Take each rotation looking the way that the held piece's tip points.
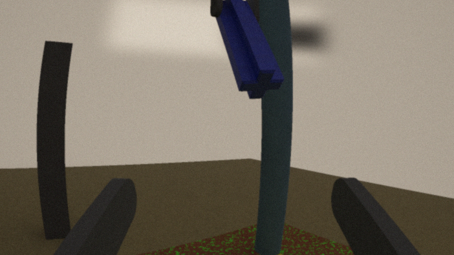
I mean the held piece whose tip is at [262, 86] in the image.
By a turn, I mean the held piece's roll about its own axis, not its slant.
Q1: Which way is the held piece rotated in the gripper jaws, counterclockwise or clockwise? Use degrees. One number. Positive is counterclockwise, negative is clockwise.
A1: -16

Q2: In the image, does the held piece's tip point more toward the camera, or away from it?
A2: toward

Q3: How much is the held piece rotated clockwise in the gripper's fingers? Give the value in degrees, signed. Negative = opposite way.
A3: 16
